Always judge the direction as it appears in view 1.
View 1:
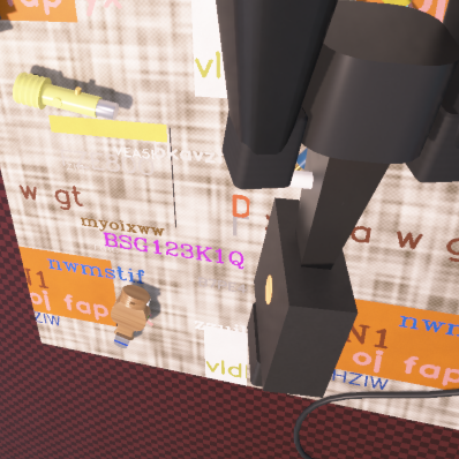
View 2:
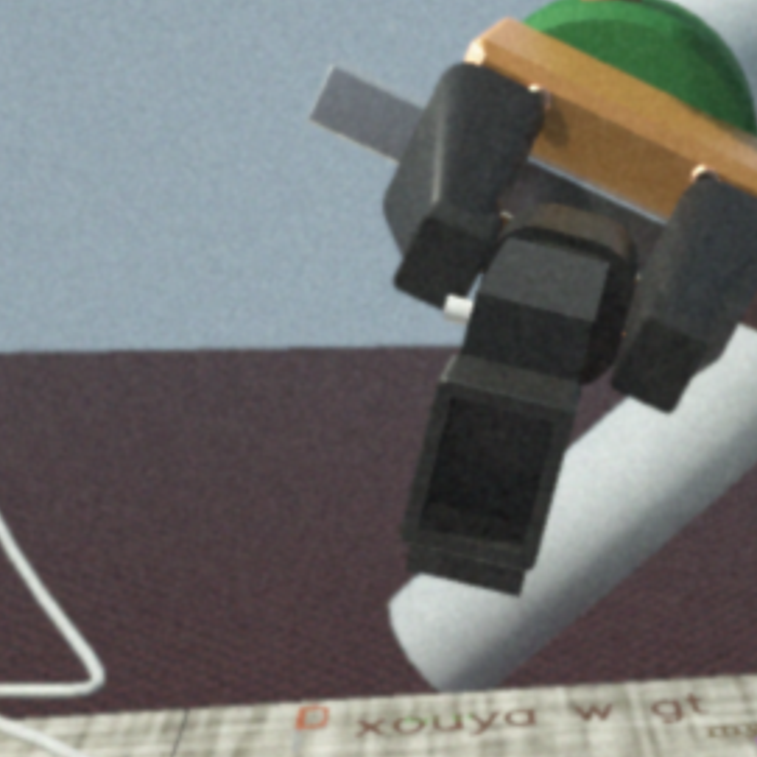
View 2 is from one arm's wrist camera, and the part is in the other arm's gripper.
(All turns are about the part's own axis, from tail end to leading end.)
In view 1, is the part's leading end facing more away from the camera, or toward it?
away
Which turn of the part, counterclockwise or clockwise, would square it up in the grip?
counterclockwise
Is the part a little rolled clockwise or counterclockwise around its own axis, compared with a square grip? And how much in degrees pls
11° clockwise
